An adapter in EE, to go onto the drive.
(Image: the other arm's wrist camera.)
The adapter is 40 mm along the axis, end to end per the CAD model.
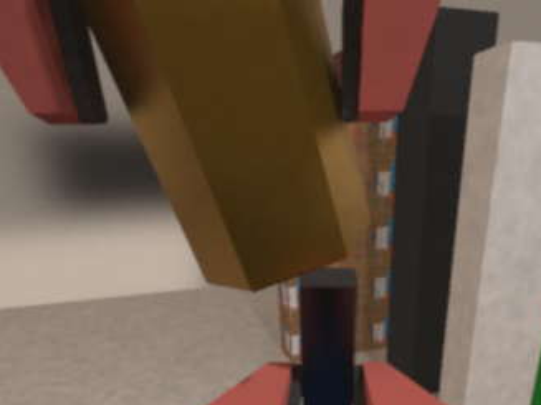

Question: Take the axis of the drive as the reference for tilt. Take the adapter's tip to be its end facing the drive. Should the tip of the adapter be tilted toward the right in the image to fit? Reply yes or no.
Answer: no
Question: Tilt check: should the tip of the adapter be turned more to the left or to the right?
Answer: left
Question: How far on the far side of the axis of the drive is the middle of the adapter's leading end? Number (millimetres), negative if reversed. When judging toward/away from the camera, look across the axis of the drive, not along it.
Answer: -14
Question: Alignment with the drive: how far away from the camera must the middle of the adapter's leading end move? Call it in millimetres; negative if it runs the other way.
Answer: 14
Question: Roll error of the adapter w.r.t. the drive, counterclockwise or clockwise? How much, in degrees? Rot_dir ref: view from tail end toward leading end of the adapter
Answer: Counterclockwise, 10.9 degrees
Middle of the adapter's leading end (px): [289, 254]
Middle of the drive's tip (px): [328, 276]
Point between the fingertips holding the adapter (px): [221, 122]
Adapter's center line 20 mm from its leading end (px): [228, 74]
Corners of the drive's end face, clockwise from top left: [300, 267], [355, 267], [358, 286], [298, 286]
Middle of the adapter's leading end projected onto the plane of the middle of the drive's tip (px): [291, 310]
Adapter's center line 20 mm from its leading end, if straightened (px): [281, 64]
